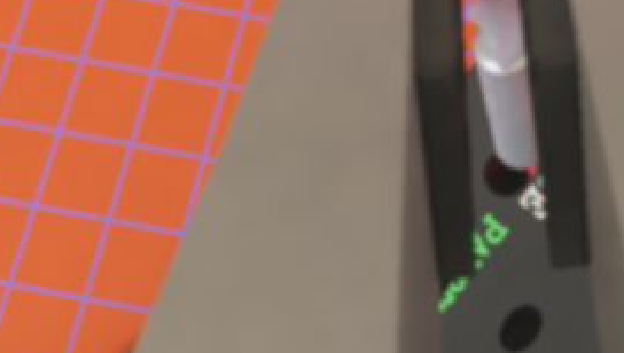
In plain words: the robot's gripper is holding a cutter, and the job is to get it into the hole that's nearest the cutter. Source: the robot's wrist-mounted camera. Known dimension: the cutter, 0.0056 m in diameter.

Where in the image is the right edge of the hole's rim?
[529, 172]
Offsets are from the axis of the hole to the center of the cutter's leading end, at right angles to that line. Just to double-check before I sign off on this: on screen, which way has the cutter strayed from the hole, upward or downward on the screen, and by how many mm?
Downward, 2 mm
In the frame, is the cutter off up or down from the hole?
down
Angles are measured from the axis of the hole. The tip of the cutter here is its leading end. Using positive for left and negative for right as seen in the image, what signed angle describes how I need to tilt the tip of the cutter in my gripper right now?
2°
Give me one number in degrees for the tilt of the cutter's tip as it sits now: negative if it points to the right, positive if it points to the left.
-2°
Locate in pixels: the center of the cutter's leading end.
[521, 145]
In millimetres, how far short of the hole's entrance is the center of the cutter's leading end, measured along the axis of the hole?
Can't tell exactly from nearly end-on: roughly 7 to 26 mm. A look from the side would settle it.
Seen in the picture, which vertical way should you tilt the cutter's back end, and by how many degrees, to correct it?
Down, 4°
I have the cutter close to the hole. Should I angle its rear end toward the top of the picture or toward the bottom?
Bottom
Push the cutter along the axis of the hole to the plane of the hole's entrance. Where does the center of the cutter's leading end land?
[524, 187]
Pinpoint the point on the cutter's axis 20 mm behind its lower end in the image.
[510, 83]
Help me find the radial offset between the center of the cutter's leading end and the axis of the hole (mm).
3 mm
